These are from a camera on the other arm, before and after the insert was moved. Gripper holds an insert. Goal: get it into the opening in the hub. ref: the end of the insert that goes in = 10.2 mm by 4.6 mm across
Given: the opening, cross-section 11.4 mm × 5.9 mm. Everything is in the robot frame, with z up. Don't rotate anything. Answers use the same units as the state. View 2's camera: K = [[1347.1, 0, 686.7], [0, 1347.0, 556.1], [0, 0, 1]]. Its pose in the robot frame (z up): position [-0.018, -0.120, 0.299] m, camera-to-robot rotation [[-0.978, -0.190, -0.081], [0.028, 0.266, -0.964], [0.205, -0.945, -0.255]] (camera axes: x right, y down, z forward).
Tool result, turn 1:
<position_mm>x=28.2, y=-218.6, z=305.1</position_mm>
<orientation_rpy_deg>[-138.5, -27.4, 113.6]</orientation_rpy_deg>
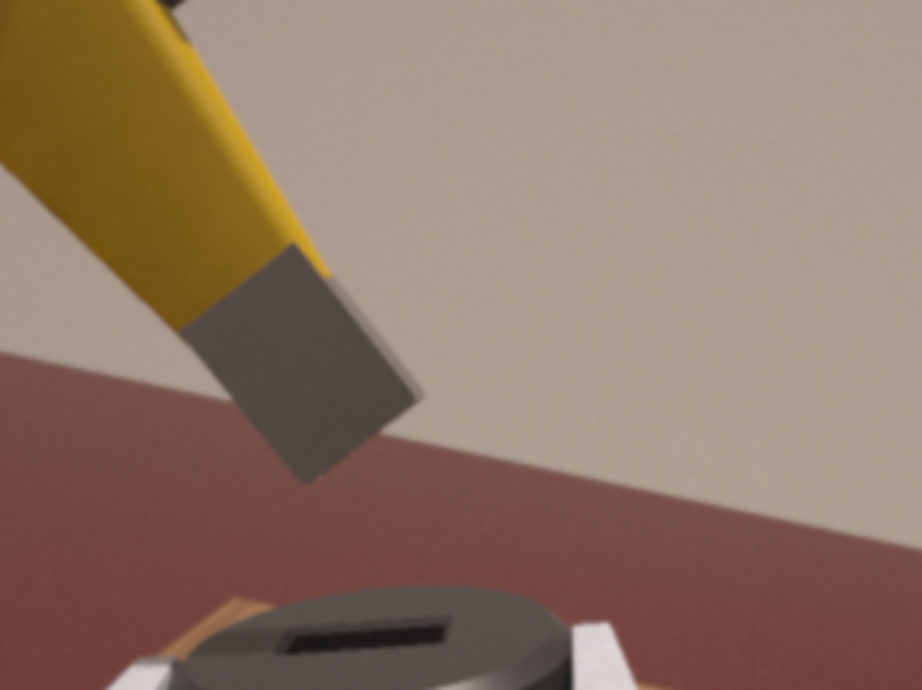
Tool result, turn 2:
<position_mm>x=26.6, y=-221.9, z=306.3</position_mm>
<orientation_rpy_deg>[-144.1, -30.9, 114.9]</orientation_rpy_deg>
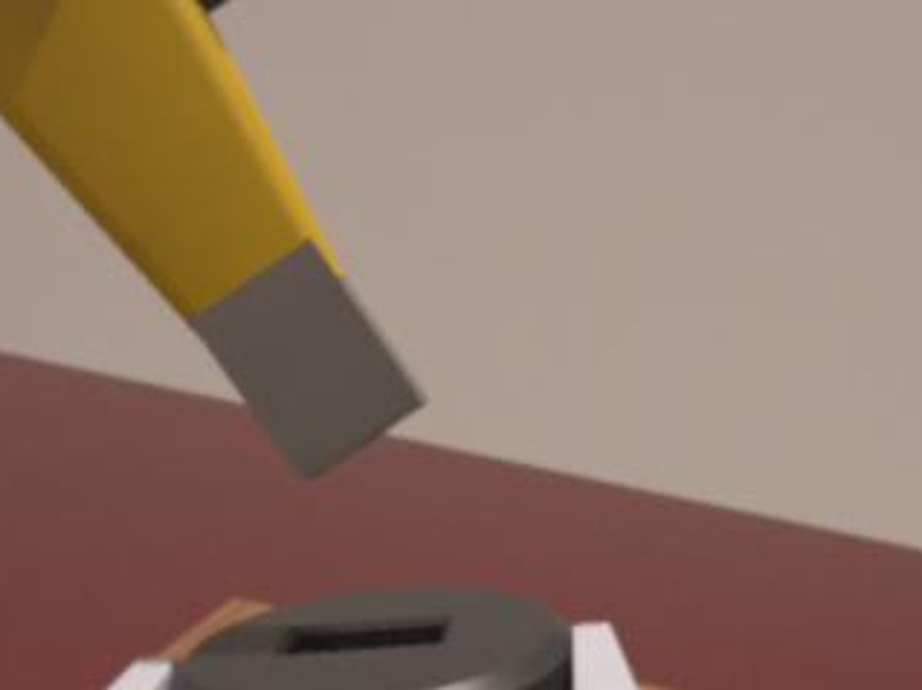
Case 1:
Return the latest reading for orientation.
[-144.1, -30.9, 114.9]

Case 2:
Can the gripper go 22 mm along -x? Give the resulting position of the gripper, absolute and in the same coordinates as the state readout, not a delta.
x=4.6, y=-221.9, z=306.3

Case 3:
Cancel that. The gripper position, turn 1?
x=28.2, y=-218.6, z=305.1
